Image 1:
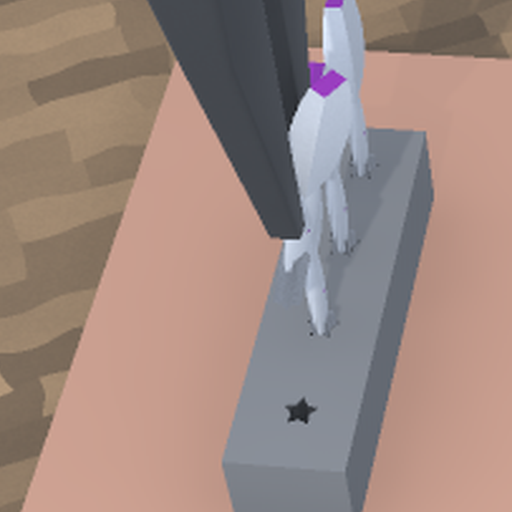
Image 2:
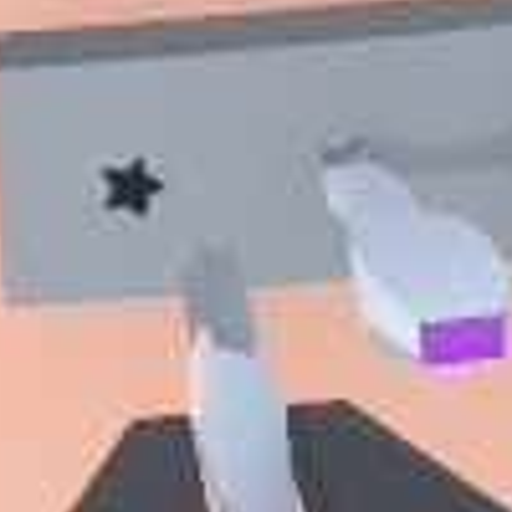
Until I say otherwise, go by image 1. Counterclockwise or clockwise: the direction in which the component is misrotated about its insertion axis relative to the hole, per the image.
clockwise
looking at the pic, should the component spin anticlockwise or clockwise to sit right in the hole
anticlockwise
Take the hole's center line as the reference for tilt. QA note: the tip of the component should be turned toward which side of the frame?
Right
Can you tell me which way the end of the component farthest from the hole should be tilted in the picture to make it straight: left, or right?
Left
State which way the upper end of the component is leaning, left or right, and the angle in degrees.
Right, 13 degrees
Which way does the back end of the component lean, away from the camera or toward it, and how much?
Toward the camera, 5 degrees.
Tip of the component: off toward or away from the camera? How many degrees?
Away, 5°
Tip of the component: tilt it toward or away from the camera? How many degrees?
Toward, 5°
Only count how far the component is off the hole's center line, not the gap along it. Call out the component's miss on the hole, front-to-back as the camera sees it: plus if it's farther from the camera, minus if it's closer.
+4.3 mm
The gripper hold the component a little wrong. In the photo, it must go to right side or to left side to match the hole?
Left side
